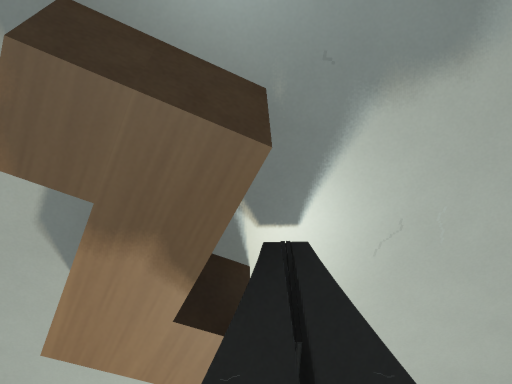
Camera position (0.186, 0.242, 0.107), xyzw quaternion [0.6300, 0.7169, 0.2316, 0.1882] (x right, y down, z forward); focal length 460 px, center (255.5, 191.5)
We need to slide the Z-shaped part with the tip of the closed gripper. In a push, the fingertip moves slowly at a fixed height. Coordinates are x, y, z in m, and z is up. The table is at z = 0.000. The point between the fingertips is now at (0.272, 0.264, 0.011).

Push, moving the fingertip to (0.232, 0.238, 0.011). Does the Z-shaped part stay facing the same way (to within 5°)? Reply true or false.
false
